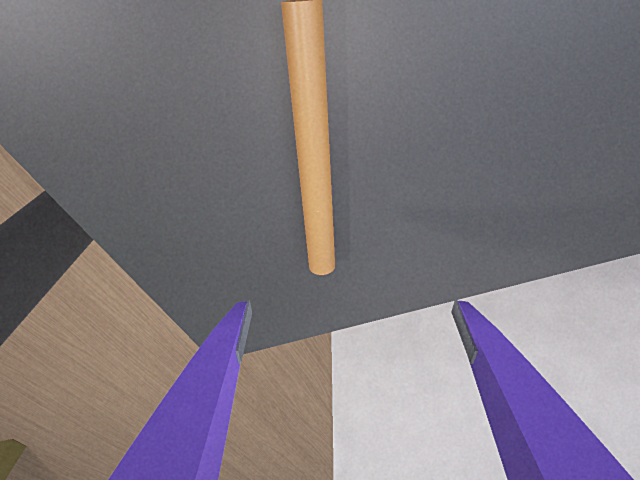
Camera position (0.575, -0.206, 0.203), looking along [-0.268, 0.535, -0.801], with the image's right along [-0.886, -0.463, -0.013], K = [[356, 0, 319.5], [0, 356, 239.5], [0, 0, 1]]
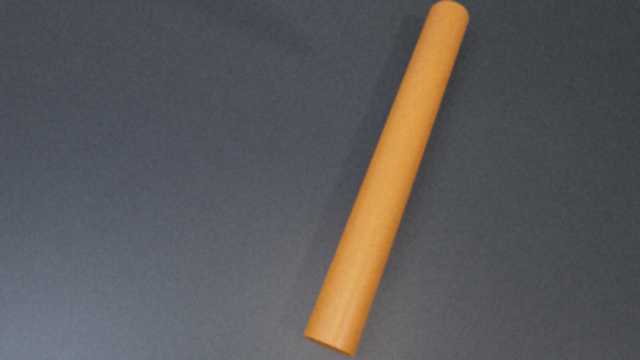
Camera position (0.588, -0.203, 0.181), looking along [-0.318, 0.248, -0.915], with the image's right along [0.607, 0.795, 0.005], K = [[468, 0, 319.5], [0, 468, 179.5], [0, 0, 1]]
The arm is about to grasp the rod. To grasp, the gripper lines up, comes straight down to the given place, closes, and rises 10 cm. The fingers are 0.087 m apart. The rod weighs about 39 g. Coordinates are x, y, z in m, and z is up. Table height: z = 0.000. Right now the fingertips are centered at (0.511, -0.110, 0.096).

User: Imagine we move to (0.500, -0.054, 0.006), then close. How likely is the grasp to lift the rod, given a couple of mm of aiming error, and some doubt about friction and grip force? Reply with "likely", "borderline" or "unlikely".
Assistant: borderline
